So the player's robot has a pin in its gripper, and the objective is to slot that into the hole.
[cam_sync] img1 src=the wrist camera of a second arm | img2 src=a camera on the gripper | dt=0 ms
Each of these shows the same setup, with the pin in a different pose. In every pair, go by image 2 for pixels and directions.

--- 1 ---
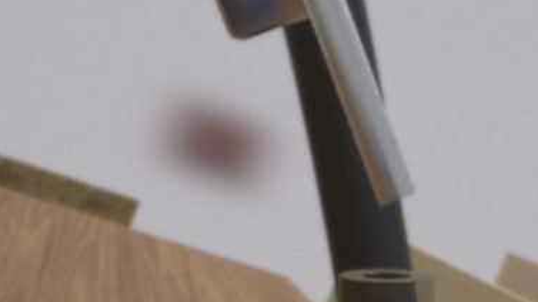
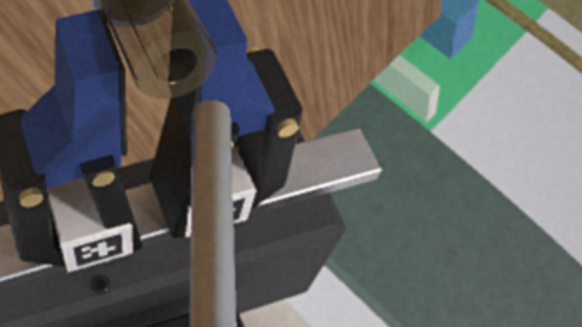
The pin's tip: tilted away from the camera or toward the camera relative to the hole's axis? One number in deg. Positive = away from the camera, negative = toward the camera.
7.2
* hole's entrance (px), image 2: (176, 66)
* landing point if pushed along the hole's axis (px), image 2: (186, 65)
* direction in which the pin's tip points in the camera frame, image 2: [0.00, -0.86, 0.51]

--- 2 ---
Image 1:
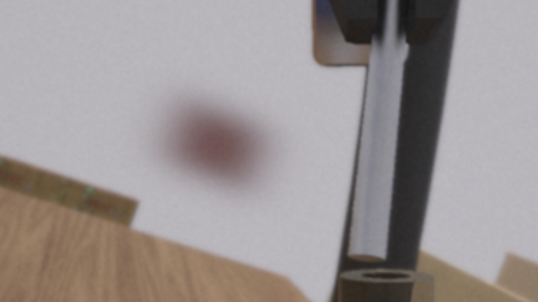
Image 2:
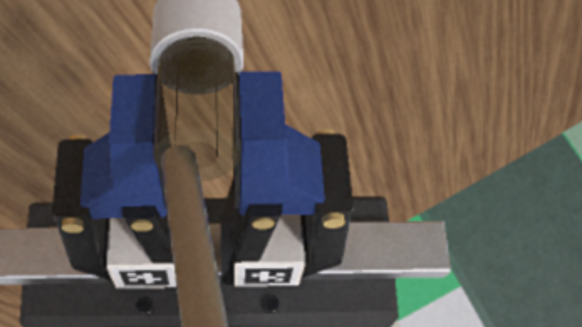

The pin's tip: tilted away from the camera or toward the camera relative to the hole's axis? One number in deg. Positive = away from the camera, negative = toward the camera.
16.0
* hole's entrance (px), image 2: (196, 156)
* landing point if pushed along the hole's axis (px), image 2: (178, 148)
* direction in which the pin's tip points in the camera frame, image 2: [-0.12, -0.71, 0.70]

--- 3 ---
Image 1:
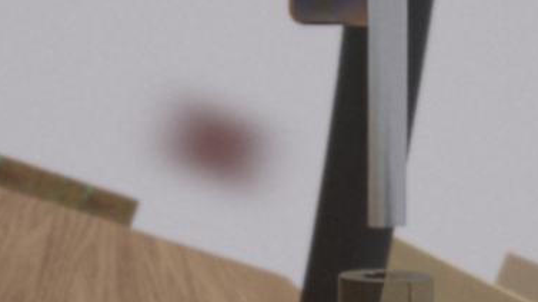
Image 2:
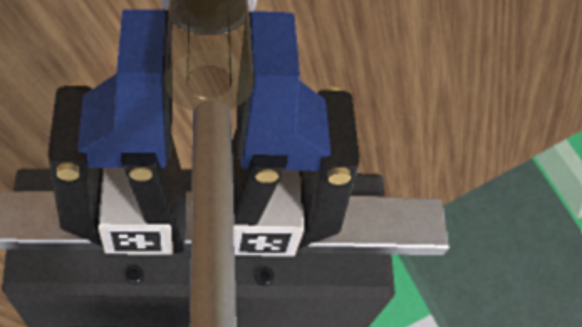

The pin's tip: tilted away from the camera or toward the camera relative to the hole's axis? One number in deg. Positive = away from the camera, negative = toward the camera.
0.0
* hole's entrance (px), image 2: (209, 83)
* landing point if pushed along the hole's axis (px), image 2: (211, 80)
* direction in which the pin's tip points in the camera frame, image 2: [0.00, -0.86, 0.51]
